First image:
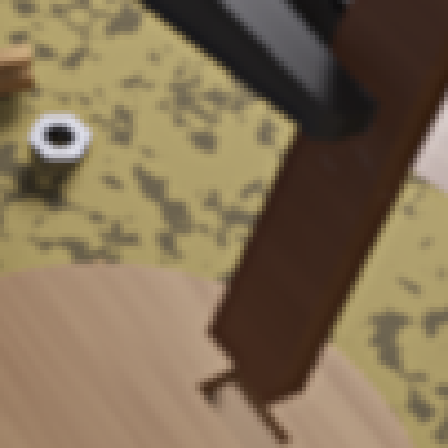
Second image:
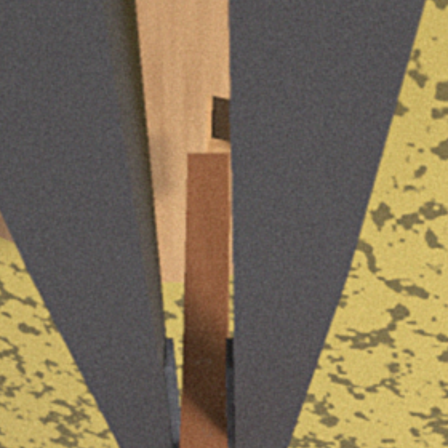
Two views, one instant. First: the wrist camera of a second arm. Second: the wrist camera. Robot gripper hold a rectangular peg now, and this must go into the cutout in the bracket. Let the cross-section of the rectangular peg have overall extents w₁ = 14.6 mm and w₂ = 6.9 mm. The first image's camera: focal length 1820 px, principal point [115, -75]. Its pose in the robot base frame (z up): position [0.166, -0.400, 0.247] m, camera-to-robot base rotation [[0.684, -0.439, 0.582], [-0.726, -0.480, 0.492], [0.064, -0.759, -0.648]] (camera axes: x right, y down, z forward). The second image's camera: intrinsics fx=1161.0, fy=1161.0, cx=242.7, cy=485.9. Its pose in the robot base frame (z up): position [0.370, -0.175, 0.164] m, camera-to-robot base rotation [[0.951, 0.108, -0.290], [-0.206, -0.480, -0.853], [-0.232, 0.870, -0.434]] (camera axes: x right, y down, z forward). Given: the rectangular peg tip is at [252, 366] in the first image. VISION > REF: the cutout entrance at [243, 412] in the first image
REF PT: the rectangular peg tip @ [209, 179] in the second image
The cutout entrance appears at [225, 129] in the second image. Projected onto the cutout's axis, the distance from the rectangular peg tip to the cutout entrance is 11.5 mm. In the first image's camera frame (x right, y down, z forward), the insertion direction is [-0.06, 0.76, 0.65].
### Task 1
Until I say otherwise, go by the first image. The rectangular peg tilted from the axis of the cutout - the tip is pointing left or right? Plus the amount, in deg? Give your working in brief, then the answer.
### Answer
Tip at [252, 366]
50 mm back along its center line: [373, 105]
If it were straight, that would be at [297, 125]
The difference has a component of 71.5 px right
At about 8.05 px/mm, that's 71.5 / 8.05 = 8.9 mm
Its tail end leans asin(8.9 / 50) = 10° that way, so its tip points left
=> 10° left

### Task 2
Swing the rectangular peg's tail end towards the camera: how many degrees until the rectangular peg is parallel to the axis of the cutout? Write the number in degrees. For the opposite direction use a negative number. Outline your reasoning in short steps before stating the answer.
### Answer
Tip at [252, 366]
50 mm back along its center line: [373, 105]
If it were straight, that would be at [297, 125]
The difference has a component of 42.5 px away from the camera
At about 5.64 px/mm, that's 42.5 / 5.64 = 7.5 mm
Its tail end leans asin(7.5 / 50) = 9° that way, so its tip points towards the camera
=> 9
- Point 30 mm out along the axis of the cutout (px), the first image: [267, 284]
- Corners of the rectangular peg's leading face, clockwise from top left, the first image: [210, 338], [238, 327], [295, 394], [266, 406]
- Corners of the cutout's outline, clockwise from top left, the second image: [206, 94], [247, 102], [243, 162], [205, 154]
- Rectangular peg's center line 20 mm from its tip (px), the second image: [208, 276]
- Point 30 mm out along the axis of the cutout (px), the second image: [182, 264]
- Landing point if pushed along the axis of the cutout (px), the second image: [225, 129]
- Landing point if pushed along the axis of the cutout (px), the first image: [243, 412]
